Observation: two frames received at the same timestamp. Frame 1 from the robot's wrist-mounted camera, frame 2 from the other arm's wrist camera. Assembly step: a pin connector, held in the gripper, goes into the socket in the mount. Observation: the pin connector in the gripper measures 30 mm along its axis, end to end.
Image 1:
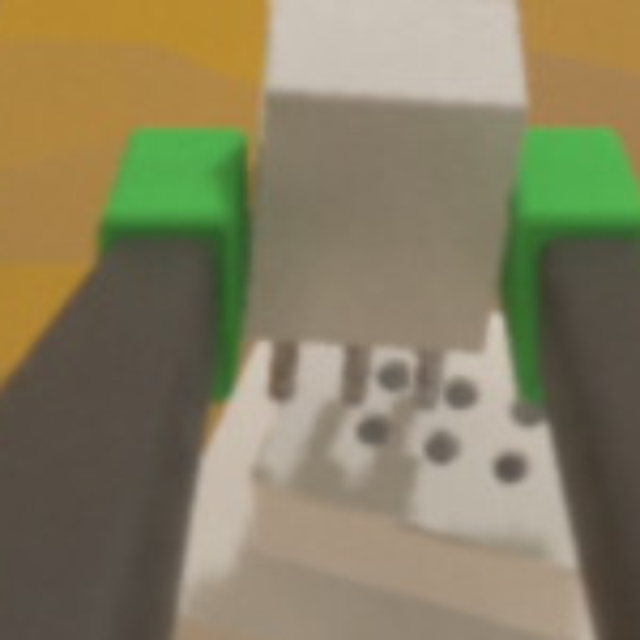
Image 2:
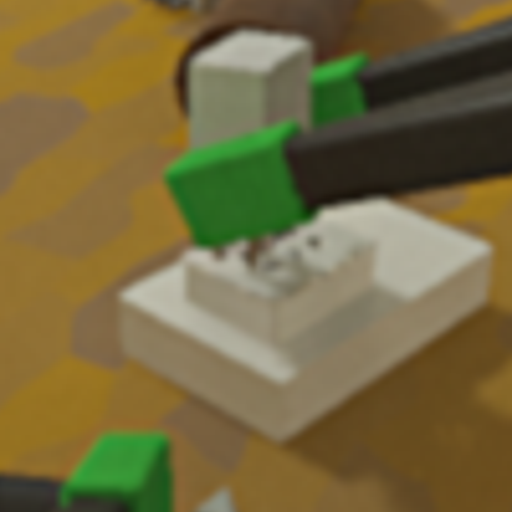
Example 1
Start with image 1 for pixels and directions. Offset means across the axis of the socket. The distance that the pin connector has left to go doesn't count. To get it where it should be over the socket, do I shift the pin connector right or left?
right
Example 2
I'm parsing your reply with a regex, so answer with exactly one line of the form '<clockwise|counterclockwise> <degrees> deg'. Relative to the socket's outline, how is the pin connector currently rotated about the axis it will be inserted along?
counterclockwise 18 deg
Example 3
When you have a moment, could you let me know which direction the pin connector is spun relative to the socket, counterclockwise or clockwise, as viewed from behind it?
Counterclockwise
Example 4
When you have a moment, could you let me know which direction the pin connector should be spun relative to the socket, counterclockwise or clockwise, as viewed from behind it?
Clockwise
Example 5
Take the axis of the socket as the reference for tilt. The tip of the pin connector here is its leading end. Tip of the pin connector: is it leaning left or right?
Left.
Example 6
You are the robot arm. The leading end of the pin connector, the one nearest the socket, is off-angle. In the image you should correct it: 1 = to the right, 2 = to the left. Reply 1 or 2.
1
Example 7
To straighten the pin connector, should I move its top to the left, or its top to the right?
Top to the left
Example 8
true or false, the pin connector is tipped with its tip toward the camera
true
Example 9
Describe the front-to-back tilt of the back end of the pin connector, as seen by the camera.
Leaning away from the camera
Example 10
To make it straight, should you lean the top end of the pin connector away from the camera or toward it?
toward
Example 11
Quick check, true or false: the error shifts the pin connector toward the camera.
False
